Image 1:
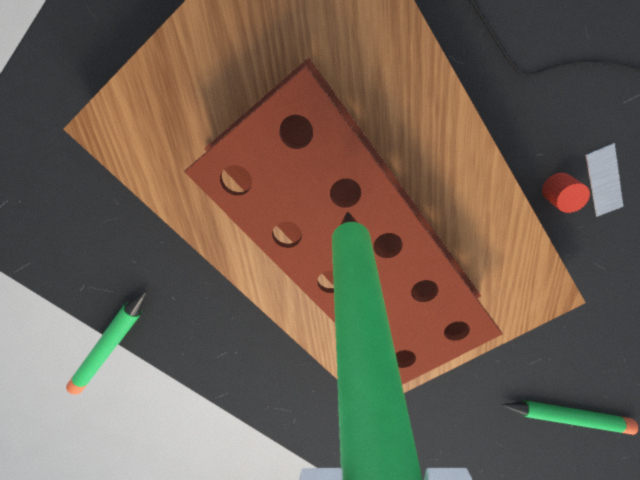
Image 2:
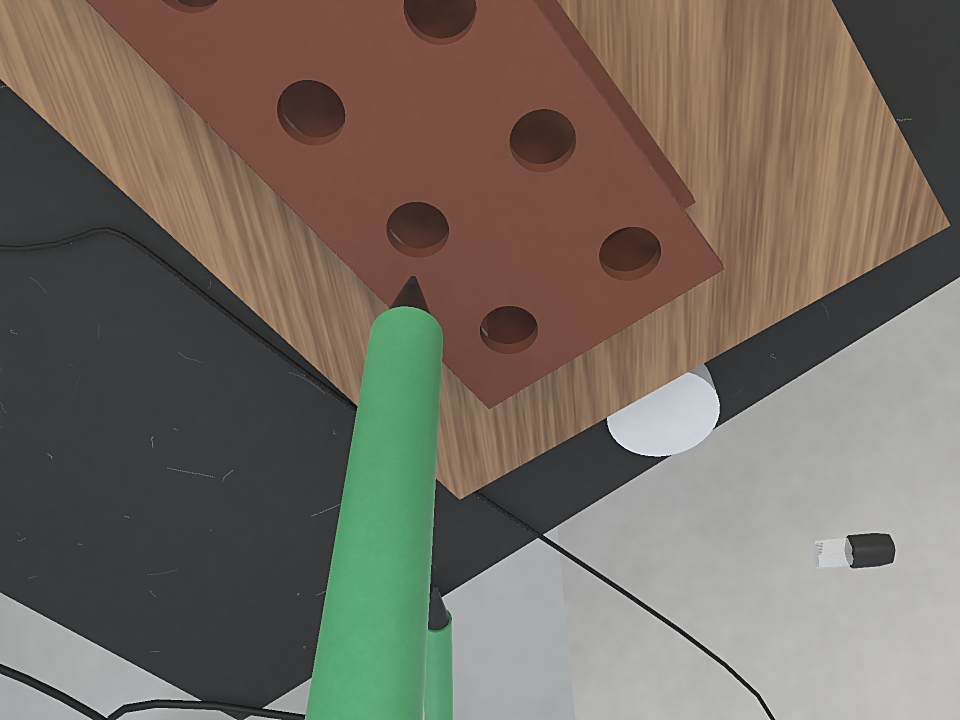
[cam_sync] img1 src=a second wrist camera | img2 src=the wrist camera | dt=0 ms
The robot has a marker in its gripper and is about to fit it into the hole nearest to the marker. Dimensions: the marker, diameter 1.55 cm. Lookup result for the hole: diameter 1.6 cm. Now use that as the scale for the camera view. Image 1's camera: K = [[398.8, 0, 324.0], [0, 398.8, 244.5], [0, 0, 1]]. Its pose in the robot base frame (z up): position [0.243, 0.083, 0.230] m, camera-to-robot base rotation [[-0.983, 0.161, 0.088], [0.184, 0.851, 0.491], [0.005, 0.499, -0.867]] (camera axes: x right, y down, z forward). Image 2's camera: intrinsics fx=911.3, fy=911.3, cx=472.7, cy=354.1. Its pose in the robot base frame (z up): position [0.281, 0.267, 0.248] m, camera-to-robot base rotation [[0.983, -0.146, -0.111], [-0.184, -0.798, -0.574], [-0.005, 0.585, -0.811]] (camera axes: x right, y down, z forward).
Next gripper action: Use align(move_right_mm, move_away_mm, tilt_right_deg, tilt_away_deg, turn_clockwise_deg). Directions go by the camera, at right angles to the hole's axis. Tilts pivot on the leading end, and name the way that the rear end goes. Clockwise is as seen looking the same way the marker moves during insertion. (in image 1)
align(0.2, 0.1, 0, 0, 0)
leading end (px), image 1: (347, 213)
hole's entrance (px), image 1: (345, 193)
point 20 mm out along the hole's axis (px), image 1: (347, 210)
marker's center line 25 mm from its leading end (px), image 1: (351, 240)
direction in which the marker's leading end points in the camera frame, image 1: [0.00, -0.50, 0.87]
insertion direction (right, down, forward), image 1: [0.00, -0.50, 0.87]
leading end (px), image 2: (413, 278)
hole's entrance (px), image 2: (417, 230)
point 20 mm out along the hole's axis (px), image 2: (413, 270)
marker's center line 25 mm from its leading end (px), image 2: (406, 340)
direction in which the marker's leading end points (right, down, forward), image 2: [0.00, -0.59, 0.81]
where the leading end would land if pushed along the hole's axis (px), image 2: (418, 230)
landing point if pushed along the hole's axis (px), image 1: (345, 193)
